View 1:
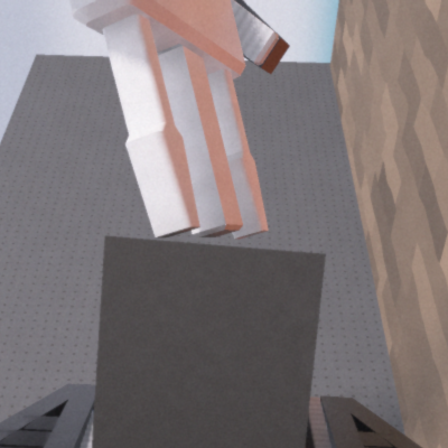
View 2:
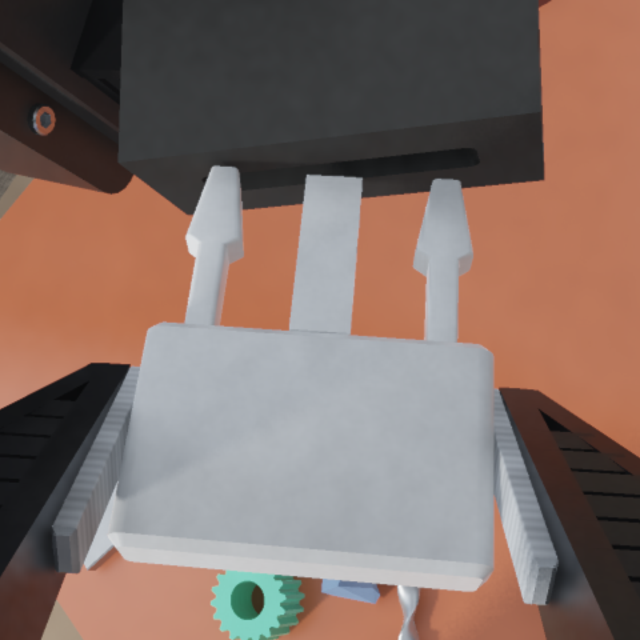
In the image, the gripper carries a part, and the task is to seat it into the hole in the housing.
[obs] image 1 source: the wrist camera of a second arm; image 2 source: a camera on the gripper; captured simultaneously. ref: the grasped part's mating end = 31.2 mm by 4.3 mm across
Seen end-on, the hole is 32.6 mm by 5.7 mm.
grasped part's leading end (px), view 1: (219, 233)
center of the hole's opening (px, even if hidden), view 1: (236, 256)
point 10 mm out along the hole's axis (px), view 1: (244, 169)
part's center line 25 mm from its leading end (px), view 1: (166, 18)
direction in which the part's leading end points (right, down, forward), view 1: [0.24, 0.96, 0.11]
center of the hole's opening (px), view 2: (336, 171)
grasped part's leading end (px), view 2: (334, 185)
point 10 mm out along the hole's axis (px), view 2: (337, 254)
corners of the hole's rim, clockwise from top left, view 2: (198, 177), (475, 146), (480, 165), (216, 193)
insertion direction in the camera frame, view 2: [0.00, -0.99, 0.13]
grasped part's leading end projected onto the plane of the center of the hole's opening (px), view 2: (334, 164)
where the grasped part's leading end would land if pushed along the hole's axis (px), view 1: (217, 254)

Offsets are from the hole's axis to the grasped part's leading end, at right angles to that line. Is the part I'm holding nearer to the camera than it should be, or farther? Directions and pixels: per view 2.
It's nearer than it should be.

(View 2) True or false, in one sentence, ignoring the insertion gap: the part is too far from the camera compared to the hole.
False, it is not too far from the camera.

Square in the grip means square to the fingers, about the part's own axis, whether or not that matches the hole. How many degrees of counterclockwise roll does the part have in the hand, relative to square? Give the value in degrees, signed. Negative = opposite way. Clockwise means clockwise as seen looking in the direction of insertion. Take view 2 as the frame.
2.2

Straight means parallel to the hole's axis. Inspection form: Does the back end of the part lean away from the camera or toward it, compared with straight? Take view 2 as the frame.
The back end leans 18.7° toward the camera.

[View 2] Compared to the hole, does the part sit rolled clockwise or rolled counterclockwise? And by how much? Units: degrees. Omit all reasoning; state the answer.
clockwise, 14.3°

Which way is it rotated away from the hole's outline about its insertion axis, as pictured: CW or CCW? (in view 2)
CW

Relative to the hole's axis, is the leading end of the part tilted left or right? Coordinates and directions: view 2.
right

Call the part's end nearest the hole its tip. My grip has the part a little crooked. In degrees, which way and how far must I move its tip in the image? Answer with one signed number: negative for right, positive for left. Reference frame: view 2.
4.5°

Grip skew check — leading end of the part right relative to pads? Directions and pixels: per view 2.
yes

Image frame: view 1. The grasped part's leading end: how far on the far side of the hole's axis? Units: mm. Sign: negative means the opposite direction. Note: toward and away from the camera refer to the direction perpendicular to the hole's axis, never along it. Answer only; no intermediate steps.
1

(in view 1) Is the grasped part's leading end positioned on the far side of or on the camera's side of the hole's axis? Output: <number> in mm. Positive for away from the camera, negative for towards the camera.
1
